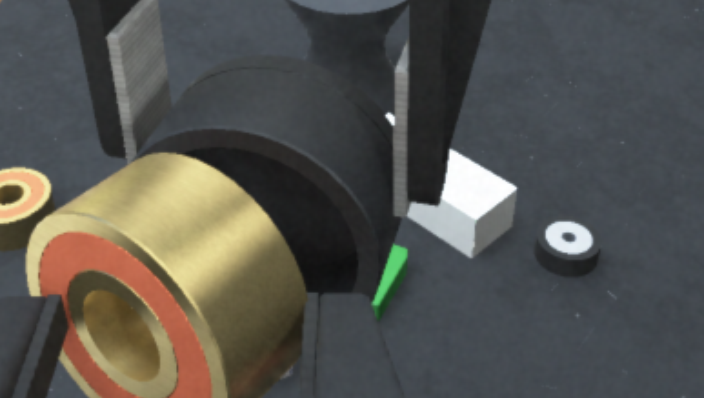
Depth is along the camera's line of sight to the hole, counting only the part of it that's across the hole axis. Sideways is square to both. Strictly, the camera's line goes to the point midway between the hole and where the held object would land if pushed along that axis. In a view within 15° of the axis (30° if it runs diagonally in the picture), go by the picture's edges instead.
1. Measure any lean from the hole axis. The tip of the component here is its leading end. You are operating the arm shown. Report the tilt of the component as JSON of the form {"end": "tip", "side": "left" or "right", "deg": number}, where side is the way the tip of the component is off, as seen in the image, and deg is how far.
{"end": "tip", "side": "right", "deg": 19}
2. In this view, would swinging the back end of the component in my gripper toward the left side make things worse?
Yes
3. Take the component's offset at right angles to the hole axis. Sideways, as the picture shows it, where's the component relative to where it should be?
Too far left
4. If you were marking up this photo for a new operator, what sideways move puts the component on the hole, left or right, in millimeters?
Right, 4 mm
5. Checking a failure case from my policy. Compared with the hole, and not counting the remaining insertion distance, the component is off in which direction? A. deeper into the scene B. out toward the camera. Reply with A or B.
B
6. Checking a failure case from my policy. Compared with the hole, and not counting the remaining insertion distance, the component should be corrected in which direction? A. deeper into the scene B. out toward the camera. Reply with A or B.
A
